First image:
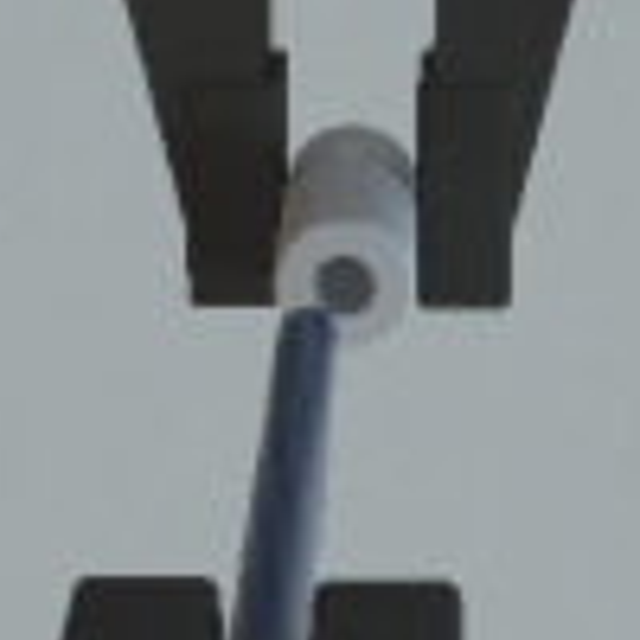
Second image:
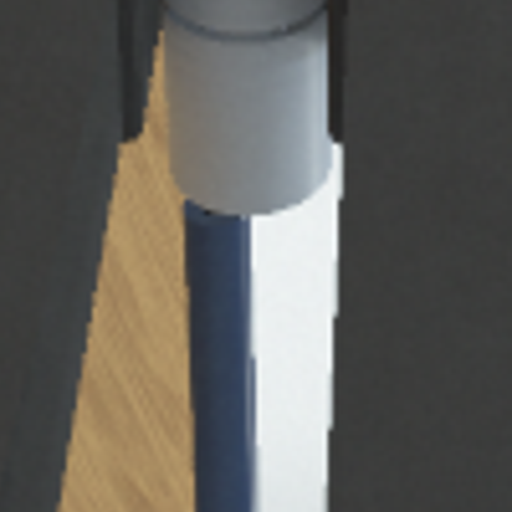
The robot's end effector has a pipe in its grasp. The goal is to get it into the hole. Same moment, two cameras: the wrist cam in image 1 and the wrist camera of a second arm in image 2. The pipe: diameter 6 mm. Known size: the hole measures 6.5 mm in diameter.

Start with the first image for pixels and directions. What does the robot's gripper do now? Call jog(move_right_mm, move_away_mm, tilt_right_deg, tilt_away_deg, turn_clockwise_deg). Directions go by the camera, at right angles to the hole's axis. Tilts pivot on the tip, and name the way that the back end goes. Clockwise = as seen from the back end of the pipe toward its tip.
jog(3.1, -2.6, 0, 10, 0)
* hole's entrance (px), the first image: [344, 286]
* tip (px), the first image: [307, 336]
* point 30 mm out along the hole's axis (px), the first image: [332, 415]
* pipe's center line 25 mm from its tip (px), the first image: [299, 403]
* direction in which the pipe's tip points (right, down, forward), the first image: [-0.01, -0.29, 0.96]
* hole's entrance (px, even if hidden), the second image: [250, 162]
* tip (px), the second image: [216, 206]
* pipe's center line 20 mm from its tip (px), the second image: [222, 394]
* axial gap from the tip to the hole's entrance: 7.2 mm
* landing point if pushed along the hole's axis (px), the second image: [214, 144]
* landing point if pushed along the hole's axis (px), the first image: [311, 307]
